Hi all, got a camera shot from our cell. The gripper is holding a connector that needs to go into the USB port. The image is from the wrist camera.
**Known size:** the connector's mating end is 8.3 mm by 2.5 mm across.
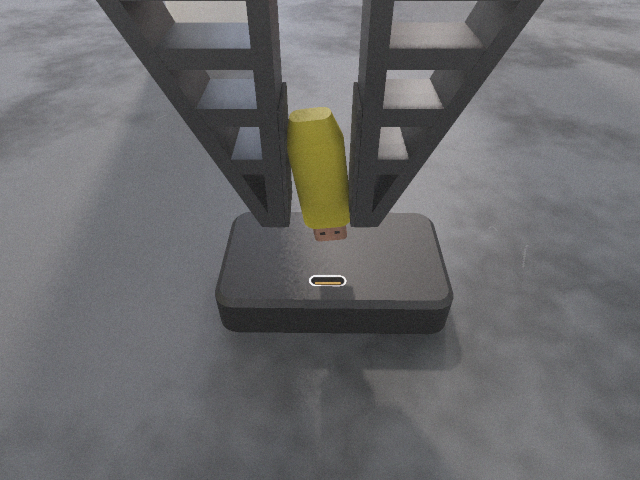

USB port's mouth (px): [327, 280]
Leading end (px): [331, 237]
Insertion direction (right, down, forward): [0.00, 0.74, 0.67]
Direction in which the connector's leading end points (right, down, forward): [0.13, 0.61, 0.78]
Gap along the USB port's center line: 8.7 mm
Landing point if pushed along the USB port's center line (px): [330, 261]
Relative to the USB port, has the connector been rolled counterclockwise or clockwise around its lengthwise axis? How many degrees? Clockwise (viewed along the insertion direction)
Counterclockwise, 0.7°
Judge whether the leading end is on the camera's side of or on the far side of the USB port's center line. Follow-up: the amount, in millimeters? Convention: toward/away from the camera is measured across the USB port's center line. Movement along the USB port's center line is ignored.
Far side, 7.1 mm
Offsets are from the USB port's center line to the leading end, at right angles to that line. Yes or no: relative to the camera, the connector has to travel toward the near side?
Yes
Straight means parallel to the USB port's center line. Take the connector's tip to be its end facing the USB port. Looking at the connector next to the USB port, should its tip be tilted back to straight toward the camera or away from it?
Its tip should be tilted back toward the camera.
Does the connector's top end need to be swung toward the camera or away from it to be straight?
The top end needs to be swung away from the camera.
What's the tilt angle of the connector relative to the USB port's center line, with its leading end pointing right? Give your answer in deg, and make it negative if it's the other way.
+7.0
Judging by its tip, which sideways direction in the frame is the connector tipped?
Right
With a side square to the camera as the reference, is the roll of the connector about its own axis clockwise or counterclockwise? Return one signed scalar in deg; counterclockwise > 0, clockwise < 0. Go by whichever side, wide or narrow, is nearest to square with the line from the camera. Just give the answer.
-6.1
